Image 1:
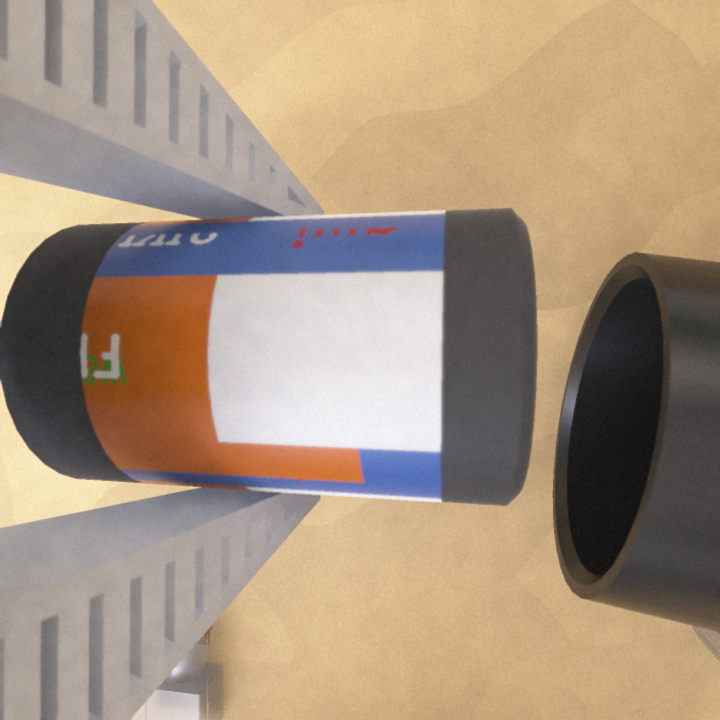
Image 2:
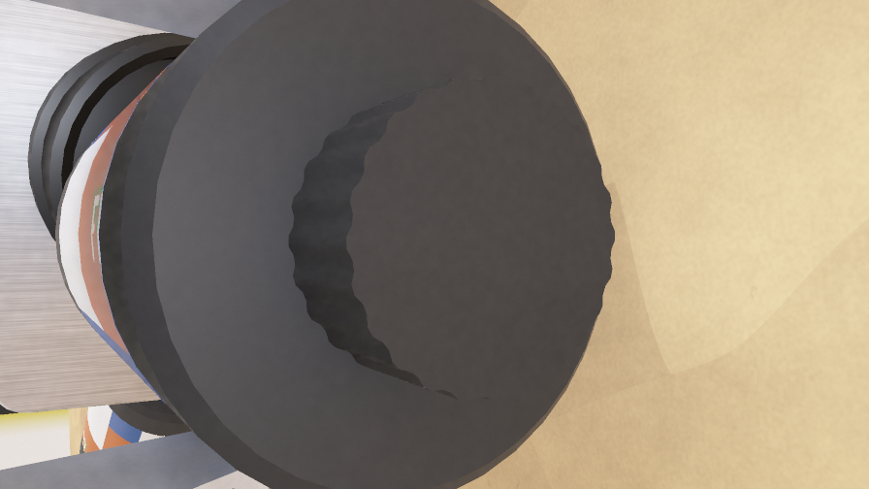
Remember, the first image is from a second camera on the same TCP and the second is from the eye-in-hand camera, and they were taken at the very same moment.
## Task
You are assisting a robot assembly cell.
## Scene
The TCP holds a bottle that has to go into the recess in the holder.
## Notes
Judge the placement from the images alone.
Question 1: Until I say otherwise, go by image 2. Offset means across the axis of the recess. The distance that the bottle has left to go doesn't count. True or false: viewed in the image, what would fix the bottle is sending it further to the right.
True
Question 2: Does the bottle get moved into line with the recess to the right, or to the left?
right
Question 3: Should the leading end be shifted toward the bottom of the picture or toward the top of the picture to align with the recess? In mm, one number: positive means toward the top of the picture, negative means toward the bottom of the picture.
8.3
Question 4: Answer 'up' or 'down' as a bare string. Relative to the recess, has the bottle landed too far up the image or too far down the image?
down
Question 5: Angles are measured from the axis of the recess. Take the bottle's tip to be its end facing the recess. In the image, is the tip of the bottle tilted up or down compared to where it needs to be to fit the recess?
down
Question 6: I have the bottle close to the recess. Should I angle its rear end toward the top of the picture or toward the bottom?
Bottom
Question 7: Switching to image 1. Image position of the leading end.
[514, 357]
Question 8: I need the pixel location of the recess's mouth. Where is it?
[595, 420]
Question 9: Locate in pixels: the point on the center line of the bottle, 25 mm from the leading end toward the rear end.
[376, 355]
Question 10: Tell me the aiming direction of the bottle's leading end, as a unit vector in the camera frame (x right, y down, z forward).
[0.98, 0.01, -0.18]
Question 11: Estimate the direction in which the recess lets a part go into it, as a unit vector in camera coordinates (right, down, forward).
[0.97, 0.17, -0.19]
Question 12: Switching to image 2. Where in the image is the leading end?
[205, 235]
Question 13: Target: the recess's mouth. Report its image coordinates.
[210, 181]
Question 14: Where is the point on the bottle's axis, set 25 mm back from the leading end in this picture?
[243, 235]
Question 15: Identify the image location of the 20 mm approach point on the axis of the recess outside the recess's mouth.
[237, 192]
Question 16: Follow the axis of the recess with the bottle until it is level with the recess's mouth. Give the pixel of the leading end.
[186, 223]
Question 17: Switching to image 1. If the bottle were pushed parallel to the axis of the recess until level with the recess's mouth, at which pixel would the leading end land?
[611, 373]
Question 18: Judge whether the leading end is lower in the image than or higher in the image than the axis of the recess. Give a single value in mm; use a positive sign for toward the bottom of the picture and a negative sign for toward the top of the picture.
-8.7
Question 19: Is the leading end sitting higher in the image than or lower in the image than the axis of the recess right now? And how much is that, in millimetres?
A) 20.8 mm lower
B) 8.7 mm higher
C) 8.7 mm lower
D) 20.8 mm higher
B
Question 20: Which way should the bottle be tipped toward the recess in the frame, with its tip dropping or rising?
dropping
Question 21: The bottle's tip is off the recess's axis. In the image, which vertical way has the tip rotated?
Up
